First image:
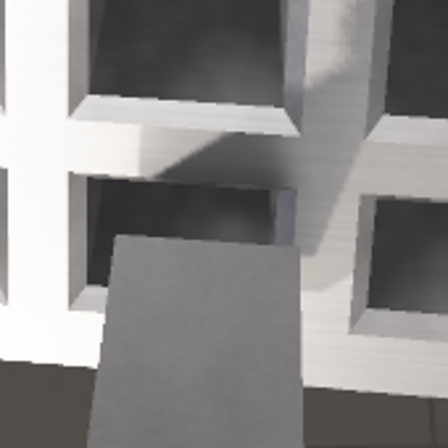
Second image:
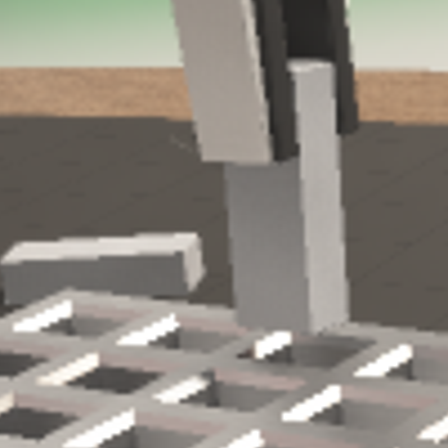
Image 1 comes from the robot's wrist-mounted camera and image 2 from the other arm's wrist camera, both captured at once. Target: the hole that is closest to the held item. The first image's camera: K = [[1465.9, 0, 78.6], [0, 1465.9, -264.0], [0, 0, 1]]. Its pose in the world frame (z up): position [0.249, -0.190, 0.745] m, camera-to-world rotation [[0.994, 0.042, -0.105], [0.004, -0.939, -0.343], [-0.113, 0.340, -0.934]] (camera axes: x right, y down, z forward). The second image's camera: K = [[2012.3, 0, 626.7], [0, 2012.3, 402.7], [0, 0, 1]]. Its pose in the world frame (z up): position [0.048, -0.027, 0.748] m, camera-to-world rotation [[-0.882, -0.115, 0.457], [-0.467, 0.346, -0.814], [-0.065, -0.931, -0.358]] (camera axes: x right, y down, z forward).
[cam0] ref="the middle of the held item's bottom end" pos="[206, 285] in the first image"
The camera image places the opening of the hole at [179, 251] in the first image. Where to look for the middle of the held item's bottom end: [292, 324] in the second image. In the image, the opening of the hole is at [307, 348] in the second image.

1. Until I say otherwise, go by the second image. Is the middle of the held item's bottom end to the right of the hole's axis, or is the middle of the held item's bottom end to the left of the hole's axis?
Left

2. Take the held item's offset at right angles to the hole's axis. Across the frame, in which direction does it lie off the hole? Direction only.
left
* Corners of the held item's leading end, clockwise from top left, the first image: [116, 231], [299, 244], [294, 337], [117, 323]

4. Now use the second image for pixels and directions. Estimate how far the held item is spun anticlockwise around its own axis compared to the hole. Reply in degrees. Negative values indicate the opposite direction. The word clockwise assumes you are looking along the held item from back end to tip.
1
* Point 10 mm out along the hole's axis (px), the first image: [172, 334]
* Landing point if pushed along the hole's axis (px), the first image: [207, 254]

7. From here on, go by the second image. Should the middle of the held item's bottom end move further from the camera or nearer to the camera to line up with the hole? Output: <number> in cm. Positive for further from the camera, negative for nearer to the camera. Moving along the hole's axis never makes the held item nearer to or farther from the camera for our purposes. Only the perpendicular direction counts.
-0.2

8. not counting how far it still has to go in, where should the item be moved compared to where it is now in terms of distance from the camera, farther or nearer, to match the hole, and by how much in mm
nearer, 2 mm
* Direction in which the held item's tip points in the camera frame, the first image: [0.12, -0.42, 0.90]
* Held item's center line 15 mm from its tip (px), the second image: [286, 235]
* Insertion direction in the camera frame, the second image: [0.06, 0.93, 0.36]
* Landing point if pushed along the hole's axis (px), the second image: [295, 346]
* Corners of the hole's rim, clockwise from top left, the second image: [246, 354], [289, 332], [368, 342], [327, 365]
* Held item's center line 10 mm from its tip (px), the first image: [200, 382]

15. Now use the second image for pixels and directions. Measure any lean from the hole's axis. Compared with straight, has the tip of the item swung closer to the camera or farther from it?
closer

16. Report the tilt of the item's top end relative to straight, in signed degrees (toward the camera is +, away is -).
-3°

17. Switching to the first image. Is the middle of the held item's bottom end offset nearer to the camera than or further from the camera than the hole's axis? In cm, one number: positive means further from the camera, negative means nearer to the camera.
0.0
